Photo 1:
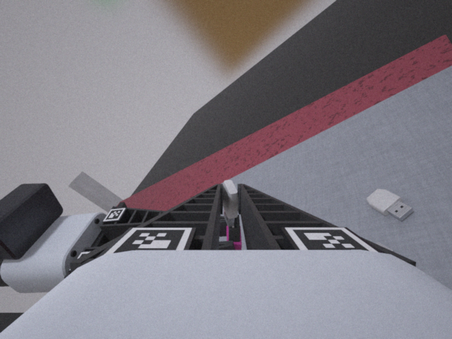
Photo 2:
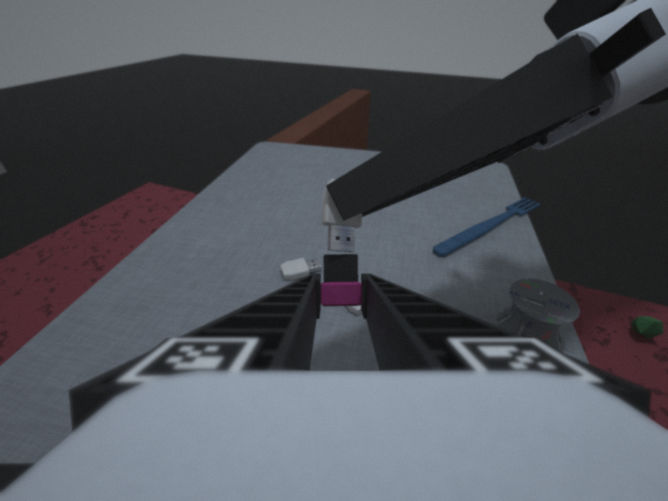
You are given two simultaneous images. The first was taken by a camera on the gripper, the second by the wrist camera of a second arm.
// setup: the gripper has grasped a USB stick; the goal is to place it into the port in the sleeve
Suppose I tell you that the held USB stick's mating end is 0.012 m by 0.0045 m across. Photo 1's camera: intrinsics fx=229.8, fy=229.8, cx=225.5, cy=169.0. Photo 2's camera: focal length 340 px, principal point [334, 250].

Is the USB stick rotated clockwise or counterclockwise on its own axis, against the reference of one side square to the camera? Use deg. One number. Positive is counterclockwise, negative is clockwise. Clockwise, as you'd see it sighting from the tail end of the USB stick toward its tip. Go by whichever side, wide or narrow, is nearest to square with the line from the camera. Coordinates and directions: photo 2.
21
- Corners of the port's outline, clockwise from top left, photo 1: [230, 215], [237, 215], [237, 228], [231, 228]
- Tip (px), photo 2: [340, 251]
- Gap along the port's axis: 0.13 cm

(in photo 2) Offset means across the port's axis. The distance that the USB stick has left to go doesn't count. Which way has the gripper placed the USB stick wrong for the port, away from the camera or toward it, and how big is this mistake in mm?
Toward the camera, 4.2 mm.

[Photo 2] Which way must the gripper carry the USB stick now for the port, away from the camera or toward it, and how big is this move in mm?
Away from the camera, 4.2 mm.
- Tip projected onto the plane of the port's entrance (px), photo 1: [228, 221]

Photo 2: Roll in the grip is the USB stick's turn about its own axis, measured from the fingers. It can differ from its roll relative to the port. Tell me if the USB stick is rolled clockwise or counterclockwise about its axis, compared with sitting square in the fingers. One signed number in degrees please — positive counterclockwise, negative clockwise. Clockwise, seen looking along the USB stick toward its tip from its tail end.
16
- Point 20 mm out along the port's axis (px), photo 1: [234, 201]

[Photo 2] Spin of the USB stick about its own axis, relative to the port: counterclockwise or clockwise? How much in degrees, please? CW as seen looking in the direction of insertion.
17° counterclockwise

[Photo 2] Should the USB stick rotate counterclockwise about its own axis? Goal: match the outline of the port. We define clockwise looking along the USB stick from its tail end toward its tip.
No
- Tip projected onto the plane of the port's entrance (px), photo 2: [340, 254]
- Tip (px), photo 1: [228, 220]
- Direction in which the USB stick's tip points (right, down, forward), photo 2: [-0.04, 0.99, -0.11]
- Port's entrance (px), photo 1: [234, 221]
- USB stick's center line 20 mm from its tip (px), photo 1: [229, 200]

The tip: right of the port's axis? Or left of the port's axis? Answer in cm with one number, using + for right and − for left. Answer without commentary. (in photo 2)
0.03
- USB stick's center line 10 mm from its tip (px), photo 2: [341, 230]
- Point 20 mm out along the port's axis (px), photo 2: [339, 213]
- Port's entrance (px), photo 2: [340, 254]

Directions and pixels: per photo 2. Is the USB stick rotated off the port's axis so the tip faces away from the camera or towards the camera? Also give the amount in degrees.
2° towards
